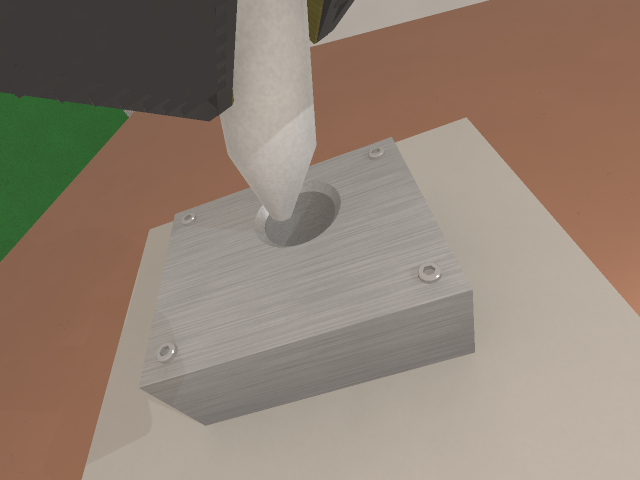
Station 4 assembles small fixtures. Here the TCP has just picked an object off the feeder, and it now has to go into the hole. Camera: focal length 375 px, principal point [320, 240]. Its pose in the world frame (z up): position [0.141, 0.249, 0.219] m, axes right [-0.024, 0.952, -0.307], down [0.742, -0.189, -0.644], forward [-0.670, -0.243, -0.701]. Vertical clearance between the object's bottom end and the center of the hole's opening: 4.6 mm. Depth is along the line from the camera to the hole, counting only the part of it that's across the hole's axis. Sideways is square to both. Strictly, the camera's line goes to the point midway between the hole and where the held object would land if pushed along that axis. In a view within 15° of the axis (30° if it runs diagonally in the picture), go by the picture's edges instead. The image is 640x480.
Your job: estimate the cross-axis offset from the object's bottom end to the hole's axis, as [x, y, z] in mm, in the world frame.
[-5.6, 1.4, 0.0]
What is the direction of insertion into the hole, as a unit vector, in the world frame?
[0.00, 0.00, -1.00]
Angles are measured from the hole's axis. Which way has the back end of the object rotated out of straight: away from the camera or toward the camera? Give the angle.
Away from the camera, 8°
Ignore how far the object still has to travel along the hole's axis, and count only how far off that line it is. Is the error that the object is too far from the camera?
No
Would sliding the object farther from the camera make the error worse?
No
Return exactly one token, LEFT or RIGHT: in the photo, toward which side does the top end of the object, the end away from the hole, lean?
RIGHT
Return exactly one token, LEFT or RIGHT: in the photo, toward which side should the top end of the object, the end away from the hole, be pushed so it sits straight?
LEFT
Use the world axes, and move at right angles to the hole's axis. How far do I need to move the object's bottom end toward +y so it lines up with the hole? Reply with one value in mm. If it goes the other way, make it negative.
1
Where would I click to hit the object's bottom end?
[281, 215]
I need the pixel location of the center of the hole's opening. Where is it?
[296, 211]
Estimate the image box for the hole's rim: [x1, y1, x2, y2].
[261, 185, 332, 240]
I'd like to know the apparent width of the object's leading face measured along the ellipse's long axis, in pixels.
20 px
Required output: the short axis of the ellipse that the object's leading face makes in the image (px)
10 px
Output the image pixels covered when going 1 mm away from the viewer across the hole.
2.6
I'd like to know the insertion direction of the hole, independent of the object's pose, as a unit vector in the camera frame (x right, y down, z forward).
[0.31, 0.64, 0.70]
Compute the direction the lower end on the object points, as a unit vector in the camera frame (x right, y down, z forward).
[0.06, 0.83, 0.56]
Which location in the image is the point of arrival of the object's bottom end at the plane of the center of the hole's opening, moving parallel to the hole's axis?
[289, 229]
